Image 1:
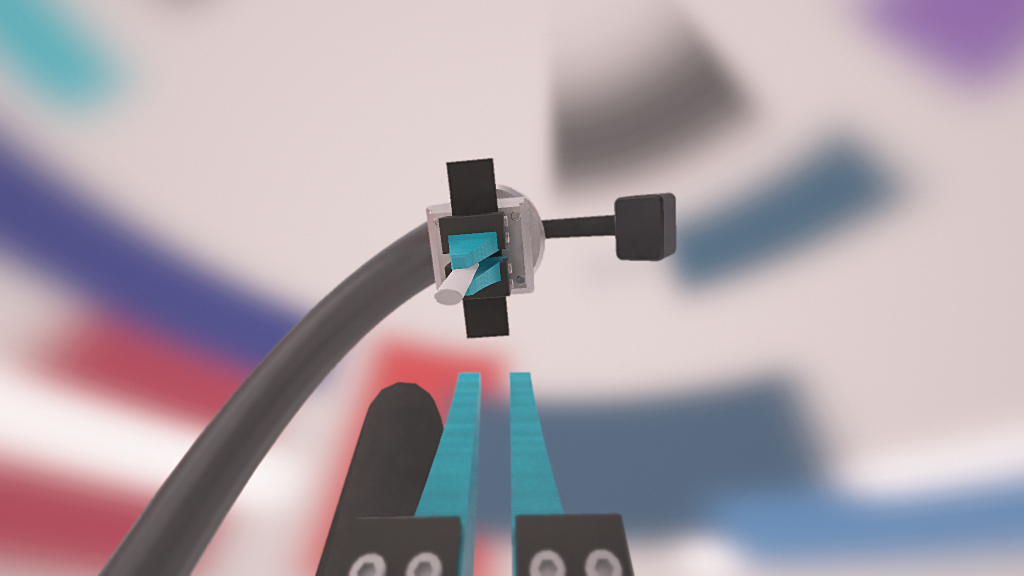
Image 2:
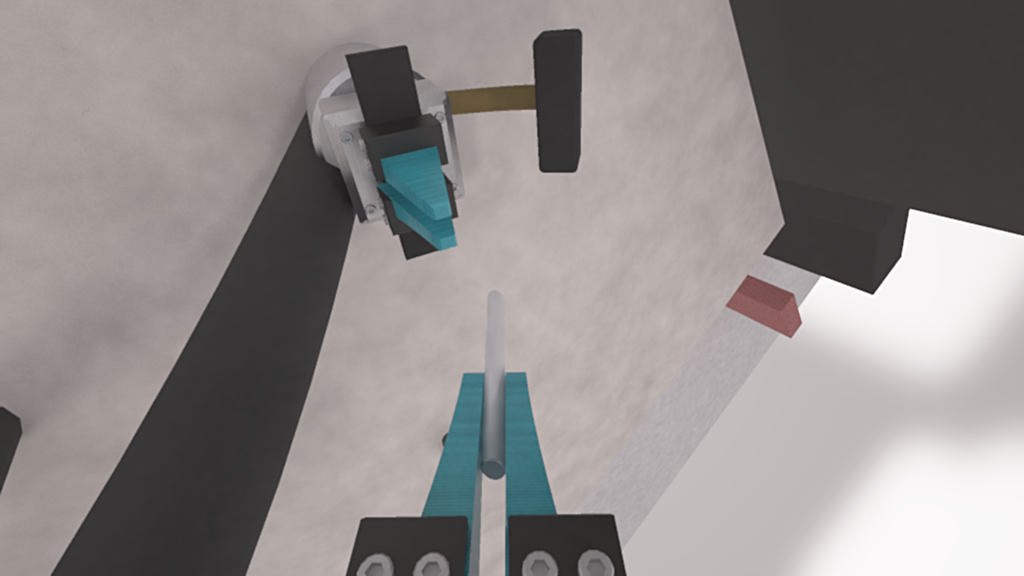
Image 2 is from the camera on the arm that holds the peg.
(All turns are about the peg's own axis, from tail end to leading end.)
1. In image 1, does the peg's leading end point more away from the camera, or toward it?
Toward
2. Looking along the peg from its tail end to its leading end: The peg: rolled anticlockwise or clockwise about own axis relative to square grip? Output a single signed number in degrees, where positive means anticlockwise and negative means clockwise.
10
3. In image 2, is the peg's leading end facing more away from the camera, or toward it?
Away
